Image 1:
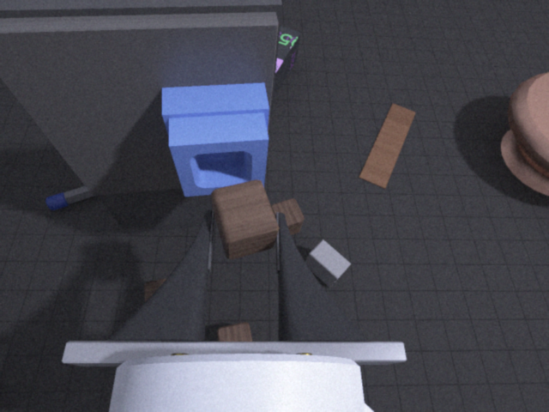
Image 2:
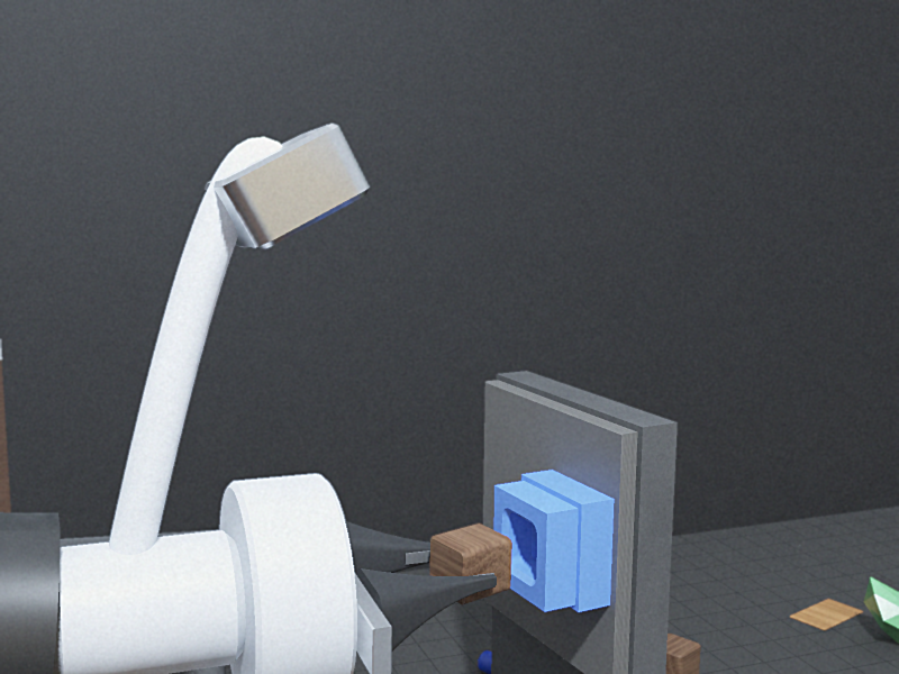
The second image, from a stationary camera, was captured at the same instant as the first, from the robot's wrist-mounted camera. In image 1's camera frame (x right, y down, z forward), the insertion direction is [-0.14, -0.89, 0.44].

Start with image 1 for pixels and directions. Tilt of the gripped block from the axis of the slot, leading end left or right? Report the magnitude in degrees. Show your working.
Leading end at (236, 196)
20 mm back along its center line: (250, 240)
If it were straight, that would be at (241, 242)
The difference has a component of 9.6 px right
At about 2.66 px/mm, that's 9.6 / 2.66 = 3.6 mm
Its back end leans asin(3.6 / 20) = 10° that way, so its leading end points left
Answer: 10° left

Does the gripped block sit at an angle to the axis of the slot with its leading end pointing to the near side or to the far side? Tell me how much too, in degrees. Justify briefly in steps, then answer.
Leading end at (236, 196)
20 mm back along its center line: (250, 240)
If it were straight, that would be at (241, 242)
The difference has a component of 0.2 px to the far side
At about 1.02 px/mm, that's 0.2 / 1.02 = 0.2 mm
Its back end leans asin(0.2 / 20) = 1° that way, so its leading end points to the near side
Answer: 1° to the near side

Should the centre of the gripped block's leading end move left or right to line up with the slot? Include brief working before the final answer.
Leading end at (236, 196), slot at (222, 170)
Gap along the axis ≈ 12.8 mm
Pushed straight in, it lands at (233, 169)
Its miss has a component of 10.5 px right
Scale that way ≈ 2.41 px/mm
Offset = 10.5 / 2.41 = 4.4 mm
Answer: Left

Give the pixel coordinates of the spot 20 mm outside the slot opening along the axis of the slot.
(226, 213)

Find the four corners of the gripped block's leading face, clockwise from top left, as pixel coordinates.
(212, 189), (259, 178), (256, 202), (214, 212)

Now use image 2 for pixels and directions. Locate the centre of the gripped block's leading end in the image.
(494, 555)

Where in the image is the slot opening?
(518, 546)

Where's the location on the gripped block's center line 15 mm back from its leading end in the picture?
(462, 565)

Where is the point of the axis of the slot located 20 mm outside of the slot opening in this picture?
(471, 555)

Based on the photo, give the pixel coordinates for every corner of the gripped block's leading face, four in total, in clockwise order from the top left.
(479, 524), (512, 539), (510, 588), (477, 571)

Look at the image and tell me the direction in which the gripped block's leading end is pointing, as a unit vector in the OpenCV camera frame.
[0.78, -0.10, 0.61]

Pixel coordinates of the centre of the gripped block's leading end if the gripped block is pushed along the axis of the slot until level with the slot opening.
(525, 550)

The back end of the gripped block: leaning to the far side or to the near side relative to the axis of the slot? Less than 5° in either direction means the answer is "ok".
Near side

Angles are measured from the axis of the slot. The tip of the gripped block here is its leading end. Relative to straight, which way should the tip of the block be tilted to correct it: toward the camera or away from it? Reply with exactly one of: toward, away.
toward
